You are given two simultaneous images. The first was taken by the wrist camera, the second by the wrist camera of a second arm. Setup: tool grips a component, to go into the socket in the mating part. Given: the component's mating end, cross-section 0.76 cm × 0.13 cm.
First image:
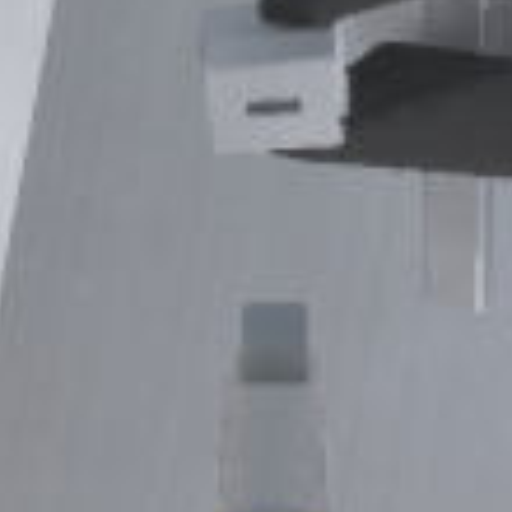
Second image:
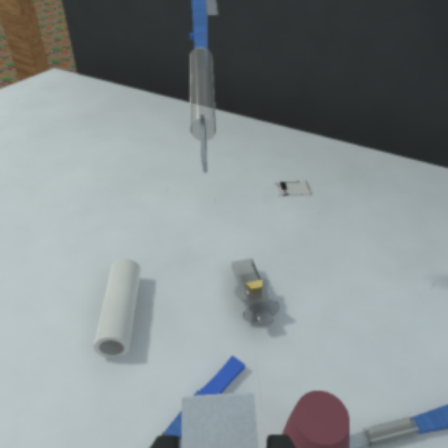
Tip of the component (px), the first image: [275, 305]
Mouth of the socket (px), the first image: [273, 107]
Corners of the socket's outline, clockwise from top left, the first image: [245, 102], [299, 99], [300, 112], [247, 116]
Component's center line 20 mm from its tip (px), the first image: [274, 394]
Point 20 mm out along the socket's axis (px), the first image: [272, 156]
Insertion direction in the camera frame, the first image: [-0.02, -0.44, 0.90]
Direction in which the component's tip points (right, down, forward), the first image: [-0.02, -0.44, 0.90]
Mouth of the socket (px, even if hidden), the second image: [216, 399]
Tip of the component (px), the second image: [204, 166]
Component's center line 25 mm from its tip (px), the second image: [202, 103]
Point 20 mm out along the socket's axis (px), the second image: [213, 312]
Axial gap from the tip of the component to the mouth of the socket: 64 mm
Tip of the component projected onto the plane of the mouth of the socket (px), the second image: [211, 399]
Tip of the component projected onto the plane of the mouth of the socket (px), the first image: [277, 114]
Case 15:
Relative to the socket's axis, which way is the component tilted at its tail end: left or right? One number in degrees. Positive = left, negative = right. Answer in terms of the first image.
0
